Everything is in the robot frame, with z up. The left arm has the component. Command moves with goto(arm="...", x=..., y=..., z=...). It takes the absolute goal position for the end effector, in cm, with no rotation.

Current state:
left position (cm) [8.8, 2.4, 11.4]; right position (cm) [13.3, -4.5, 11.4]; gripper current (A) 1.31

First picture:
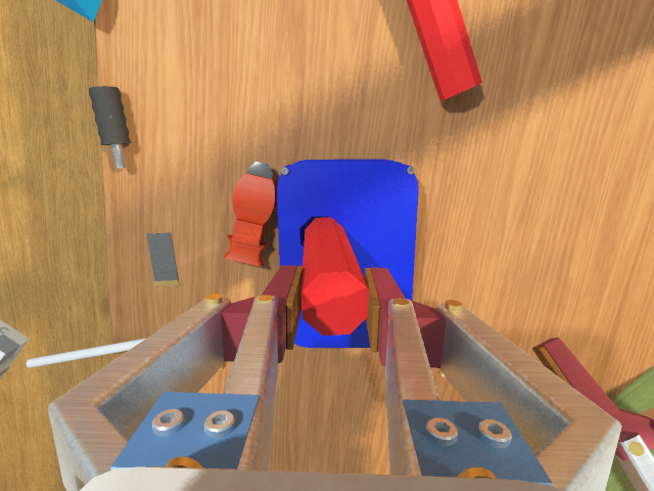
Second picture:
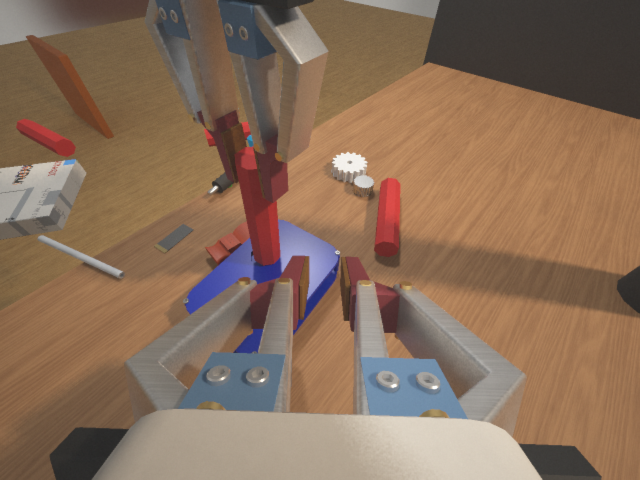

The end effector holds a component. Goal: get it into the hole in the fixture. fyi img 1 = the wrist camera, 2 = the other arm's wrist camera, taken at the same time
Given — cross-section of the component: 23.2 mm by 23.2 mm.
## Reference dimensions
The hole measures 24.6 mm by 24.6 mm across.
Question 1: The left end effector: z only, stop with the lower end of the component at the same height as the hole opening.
goto(arm="left", x=8.8, y=2.4, z=11.1)
